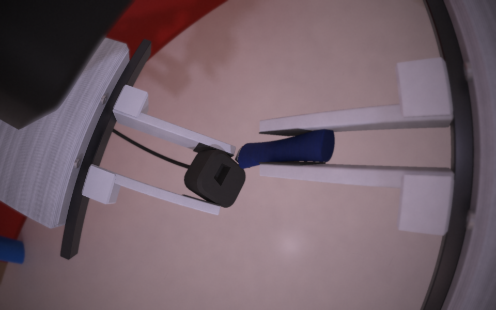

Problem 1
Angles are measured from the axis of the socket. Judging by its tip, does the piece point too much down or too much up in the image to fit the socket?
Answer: down

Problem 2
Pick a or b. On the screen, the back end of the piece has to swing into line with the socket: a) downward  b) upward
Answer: a

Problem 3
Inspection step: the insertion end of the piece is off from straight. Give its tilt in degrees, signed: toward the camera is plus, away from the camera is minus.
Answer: -6°

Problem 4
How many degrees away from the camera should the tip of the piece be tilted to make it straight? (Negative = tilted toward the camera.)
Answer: -6°

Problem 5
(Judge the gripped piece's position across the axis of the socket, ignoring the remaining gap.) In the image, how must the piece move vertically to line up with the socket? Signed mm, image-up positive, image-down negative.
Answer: -10 mm

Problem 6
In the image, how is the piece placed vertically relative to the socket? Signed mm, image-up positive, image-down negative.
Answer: +10 mm

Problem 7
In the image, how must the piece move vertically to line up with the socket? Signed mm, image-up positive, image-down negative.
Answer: -10 mm

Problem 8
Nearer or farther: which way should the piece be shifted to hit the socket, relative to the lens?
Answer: Nearer

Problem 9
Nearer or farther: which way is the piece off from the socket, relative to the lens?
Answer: Farther
